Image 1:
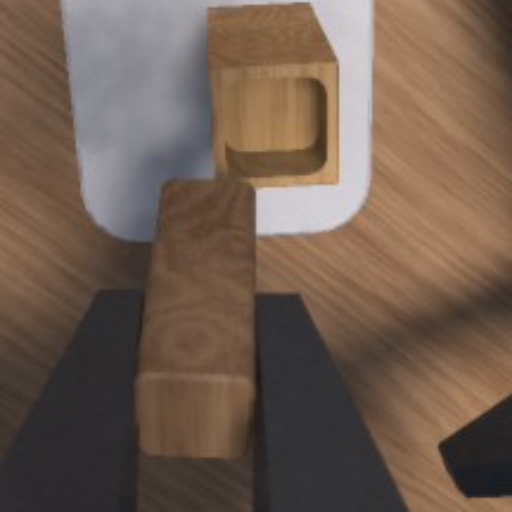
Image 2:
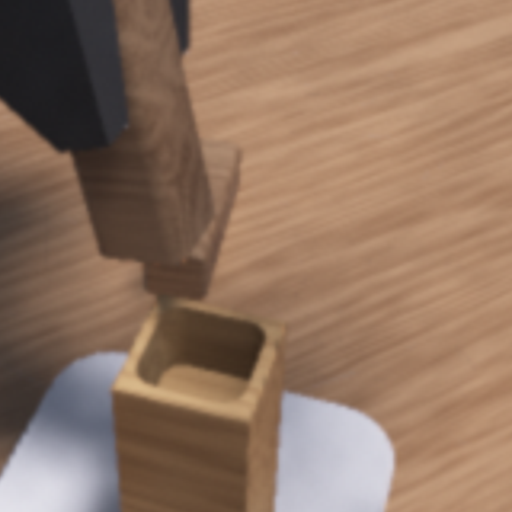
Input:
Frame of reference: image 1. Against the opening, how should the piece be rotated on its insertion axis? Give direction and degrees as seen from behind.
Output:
Anticlockwise 4.3°

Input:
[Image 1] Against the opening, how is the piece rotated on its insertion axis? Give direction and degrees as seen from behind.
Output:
Clockwise 4.3°

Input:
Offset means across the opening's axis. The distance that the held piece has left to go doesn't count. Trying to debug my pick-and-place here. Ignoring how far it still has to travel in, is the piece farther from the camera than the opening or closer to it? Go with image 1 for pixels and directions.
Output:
Farther

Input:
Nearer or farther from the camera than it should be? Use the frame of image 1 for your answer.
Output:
farther

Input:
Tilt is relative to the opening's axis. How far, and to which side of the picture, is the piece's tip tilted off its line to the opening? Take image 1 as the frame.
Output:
4.1° to the right

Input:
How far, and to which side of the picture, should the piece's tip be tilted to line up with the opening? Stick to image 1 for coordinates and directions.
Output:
4.1° to the left

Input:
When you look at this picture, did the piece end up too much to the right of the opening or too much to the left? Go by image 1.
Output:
left

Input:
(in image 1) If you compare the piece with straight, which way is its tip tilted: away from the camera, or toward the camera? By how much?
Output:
Toward the camera, 12.2 degrees

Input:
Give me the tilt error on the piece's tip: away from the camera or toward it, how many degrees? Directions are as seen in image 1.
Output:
Toward the camera, 12.2°
